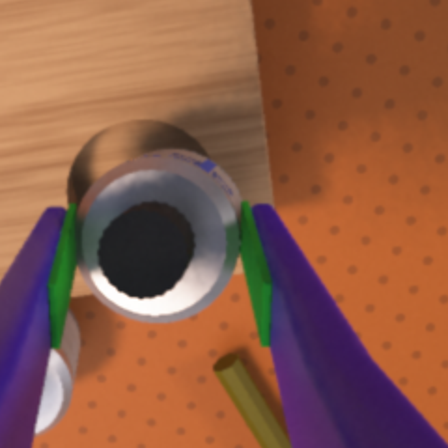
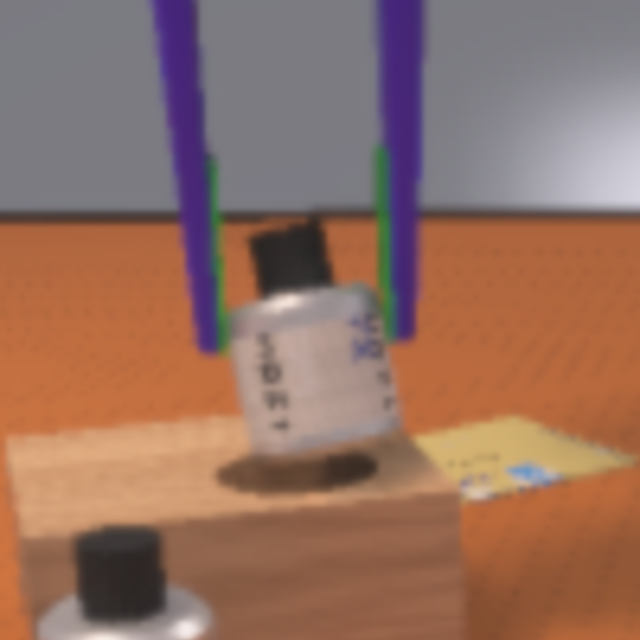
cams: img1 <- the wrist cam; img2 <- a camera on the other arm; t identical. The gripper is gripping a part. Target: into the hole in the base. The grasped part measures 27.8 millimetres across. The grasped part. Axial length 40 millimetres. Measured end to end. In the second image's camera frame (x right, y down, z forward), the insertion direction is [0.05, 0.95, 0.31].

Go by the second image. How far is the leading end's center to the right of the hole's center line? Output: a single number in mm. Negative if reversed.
6

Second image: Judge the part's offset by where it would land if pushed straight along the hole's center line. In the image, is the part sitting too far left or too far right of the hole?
Right

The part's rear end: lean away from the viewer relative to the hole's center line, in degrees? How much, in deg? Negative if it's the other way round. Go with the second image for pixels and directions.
12

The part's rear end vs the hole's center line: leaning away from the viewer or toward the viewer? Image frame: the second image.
Away

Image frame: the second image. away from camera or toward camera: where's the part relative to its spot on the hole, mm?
toward camera, 4 mm

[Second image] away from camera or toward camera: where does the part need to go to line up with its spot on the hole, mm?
away from camera, 4 mm

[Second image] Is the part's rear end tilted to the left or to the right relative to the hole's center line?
Left

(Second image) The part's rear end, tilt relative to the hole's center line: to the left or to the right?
Left
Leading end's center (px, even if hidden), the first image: (173, 220)
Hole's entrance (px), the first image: (142, 193)
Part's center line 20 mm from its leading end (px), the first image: (160, 235)
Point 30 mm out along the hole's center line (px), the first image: (140, 250)
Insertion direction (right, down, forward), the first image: [0.02, -0.35, 0.94]
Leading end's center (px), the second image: (329, 450)
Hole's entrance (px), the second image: (296, 470)
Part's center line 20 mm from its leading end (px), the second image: (307, 341)
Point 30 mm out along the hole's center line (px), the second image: (287, 309)
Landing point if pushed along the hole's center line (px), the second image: (330, 474)
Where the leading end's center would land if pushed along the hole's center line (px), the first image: (173, 212)

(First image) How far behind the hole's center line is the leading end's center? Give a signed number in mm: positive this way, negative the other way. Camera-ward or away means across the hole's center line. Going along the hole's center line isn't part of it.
4

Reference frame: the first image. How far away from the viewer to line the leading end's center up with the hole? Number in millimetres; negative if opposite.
-4
